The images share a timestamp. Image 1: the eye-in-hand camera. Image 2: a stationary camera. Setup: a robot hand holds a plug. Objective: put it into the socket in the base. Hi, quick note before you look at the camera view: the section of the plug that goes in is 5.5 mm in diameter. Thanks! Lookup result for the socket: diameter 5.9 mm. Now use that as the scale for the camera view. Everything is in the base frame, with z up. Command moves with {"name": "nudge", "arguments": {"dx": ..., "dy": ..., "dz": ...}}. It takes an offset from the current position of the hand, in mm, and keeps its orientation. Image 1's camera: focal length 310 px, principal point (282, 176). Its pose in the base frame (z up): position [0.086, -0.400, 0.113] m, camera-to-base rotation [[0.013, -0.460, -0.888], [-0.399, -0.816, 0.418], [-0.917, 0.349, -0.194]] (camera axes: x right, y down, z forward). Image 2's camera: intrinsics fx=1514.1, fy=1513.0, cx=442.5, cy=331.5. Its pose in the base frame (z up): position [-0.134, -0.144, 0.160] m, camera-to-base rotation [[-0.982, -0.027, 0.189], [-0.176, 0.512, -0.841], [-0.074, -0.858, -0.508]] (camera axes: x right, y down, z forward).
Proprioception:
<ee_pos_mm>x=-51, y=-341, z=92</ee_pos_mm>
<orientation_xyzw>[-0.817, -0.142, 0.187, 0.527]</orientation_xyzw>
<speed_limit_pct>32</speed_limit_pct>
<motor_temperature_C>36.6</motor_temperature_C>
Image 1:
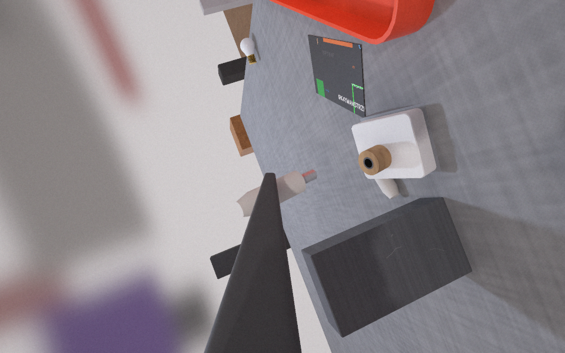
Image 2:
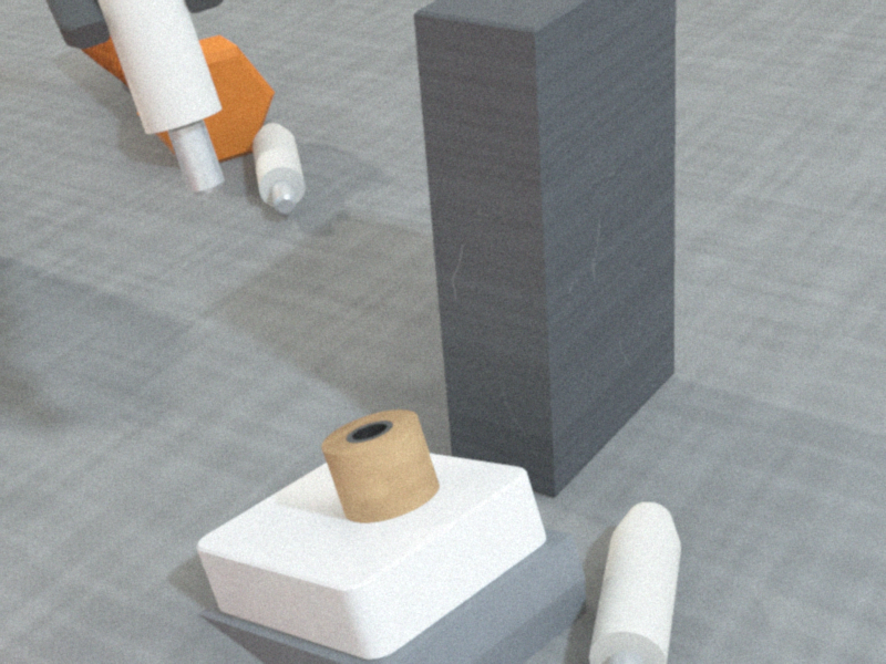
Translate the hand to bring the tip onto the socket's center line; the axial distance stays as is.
{"name": "nudge", "arguments": {"dx": -10, "dy": -5, "dz": 2}}
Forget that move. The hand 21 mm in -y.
{"name": "nudge", "arguments": {"dx": 0, "dy": -21, "dz": 0}}
